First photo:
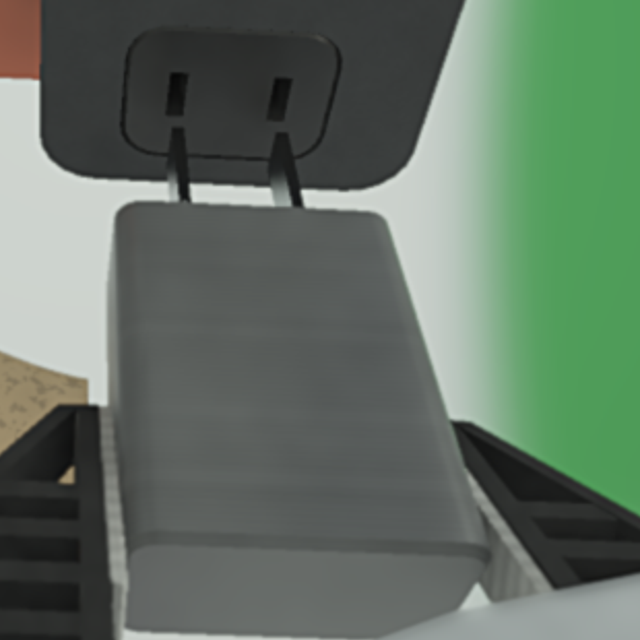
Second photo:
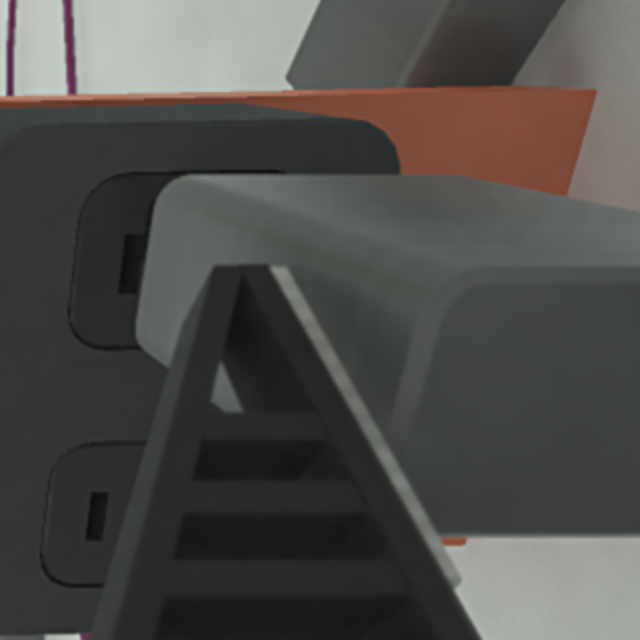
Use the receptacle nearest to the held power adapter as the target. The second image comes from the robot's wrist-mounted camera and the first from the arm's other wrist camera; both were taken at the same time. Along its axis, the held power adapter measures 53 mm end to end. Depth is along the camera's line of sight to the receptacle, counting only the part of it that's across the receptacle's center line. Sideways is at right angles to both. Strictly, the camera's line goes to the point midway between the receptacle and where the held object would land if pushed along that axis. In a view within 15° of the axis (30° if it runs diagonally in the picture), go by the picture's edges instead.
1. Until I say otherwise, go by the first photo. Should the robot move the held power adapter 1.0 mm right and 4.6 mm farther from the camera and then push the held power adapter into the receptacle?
No. That move goes the wrong way. Shift the held power adapter 1.0 mm right and 4.6 mm closer to the camera. Then guide it straight in.
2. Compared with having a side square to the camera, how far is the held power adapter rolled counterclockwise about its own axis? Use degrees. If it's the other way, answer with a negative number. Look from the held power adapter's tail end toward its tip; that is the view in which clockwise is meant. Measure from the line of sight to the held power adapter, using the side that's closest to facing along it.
-14.6
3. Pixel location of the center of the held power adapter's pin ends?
(225, 146)
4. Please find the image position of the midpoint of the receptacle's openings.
(227, 97)
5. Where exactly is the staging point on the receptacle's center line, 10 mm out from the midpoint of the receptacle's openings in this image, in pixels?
(235, 152)
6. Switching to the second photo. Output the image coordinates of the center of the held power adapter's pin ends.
(208, 228)
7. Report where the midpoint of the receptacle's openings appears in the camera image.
(185, 263)
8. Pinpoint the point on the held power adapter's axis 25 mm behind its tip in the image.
(349, 287)
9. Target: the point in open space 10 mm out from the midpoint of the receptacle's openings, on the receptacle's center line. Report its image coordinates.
(231, 285)
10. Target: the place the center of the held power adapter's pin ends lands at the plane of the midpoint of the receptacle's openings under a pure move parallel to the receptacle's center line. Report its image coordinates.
(191, 222)
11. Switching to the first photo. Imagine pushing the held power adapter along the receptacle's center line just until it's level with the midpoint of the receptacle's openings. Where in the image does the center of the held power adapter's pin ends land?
(223, 126)
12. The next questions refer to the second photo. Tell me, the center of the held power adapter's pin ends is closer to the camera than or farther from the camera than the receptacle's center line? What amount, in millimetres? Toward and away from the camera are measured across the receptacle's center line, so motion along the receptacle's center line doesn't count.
1.9 mm closer
